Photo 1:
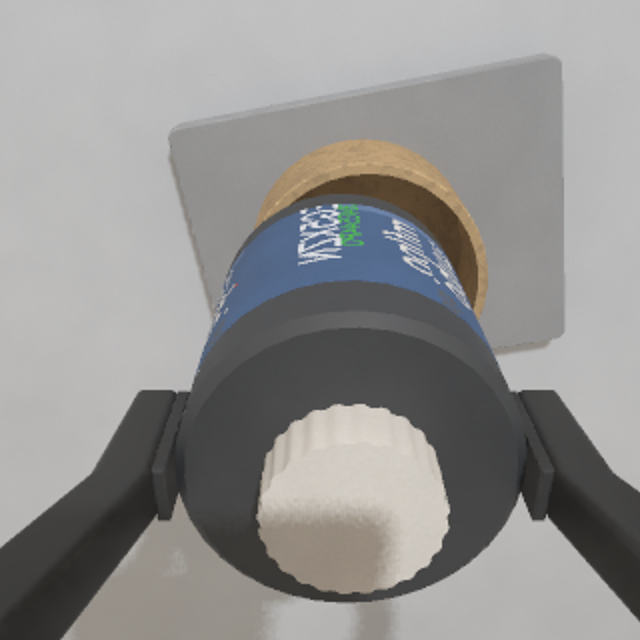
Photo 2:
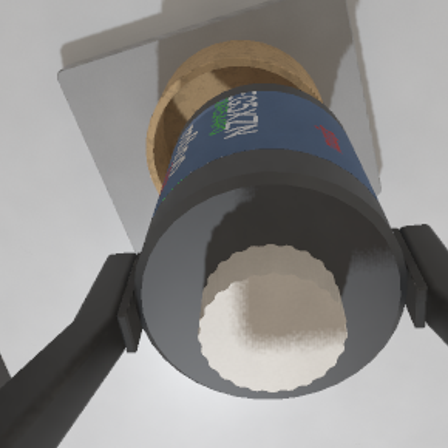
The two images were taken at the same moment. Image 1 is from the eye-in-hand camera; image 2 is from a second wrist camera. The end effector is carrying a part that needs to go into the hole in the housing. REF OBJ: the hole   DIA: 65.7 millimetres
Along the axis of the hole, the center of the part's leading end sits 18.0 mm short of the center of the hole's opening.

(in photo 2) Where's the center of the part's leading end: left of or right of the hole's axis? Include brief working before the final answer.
Leading end at (262,173), hole at (240,156)
Gap along the axis ≈ 18.0 mm
Pushed straight in, it lands at (261,155)
Its miss has a component of 21.0 px right
Scale that way ≈ 2.65 px/mm
Offset = 21.0 / 2.65 = 7.9 mm
Final answer: right
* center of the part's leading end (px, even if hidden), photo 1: (340,310)
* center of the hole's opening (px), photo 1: (365,289)
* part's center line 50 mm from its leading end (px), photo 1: (345,399)
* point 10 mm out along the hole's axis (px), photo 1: (367,301)
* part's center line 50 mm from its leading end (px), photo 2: (266,241)
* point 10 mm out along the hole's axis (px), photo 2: (240,165)
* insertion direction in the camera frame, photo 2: [0.00, -0.51, 0.86]
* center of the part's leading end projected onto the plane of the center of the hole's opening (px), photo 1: (338,286)
